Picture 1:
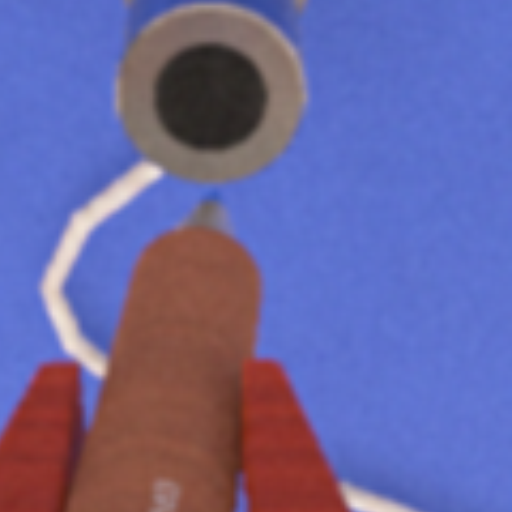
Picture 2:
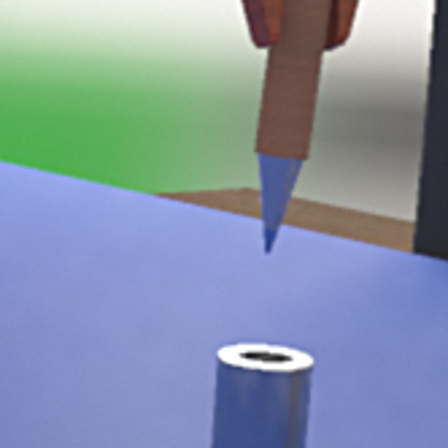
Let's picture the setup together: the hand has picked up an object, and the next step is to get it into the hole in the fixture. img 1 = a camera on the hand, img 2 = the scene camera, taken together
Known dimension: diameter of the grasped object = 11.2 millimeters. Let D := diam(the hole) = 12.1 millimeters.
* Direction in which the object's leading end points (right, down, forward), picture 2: [-0.13, 0.95, 0.29]
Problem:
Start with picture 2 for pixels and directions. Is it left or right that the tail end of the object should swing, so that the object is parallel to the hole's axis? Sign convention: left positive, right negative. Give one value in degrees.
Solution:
+4
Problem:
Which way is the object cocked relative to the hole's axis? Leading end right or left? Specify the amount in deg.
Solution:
4° left
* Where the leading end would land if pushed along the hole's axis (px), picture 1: (216, 116)
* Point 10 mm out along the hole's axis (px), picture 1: (209, 132)
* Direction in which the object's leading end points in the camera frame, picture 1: [0.05, -0.46, 0.89]
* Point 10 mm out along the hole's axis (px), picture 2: (269, 309)
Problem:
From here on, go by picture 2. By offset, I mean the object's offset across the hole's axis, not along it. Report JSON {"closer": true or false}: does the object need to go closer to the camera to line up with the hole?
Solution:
{"closer": true}
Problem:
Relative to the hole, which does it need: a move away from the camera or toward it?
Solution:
toward
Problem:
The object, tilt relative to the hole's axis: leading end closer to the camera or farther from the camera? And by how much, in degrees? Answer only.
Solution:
1° closer
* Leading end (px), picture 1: (214, 195)
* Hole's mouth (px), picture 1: (210, 98)
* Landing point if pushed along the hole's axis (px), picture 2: (259, 354)
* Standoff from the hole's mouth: 2.13 cm
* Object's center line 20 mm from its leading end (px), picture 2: (281, 155)
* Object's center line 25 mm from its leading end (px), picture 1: (191, 313)
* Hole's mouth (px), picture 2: (265, 356)
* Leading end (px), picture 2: (267, 253)
